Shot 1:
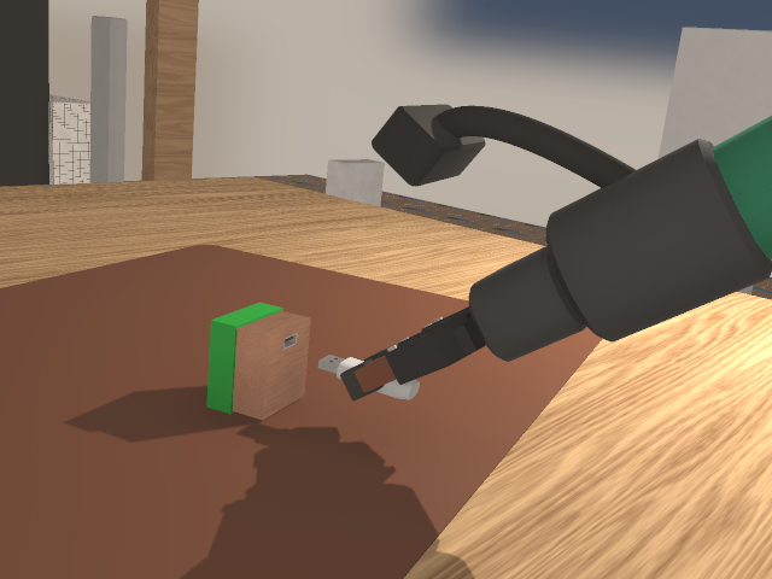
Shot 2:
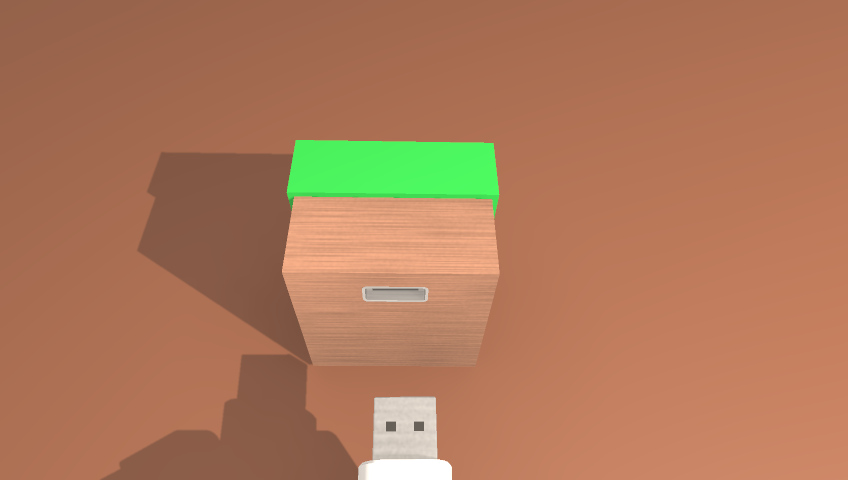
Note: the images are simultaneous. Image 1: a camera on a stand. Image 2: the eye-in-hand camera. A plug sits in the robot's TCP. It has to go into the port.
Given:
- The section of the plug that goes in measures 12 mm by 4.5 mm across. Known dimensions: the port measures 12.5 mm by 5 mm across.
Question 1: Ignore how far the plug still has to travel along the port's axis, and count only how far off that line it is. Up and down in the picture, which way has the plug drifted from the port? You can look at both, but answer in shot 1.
Down
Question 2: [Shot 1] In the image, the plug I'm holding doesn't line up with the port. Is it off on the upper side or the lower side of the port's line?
lower
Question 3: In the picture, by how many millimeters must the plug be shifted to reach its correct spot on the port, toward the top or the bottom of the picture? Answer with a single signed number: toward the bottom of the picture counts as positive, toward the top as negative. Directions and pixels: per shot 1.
-5.5 mm
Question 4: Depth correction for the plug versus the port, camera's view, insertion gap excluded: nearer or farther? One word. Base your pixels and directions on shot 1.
nearer
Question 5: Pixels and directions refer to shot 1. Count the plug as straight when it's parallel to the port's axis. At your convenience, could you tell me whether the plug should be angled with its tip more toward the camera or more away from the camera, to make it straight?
Away
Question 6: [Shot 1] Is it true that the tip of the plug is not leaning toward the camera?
No
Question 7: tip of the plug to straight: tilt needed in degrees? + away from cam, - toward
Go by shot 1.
+2°
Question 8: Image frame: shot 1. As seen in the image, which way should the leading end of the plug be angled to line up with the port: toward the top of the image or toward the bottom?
bottom
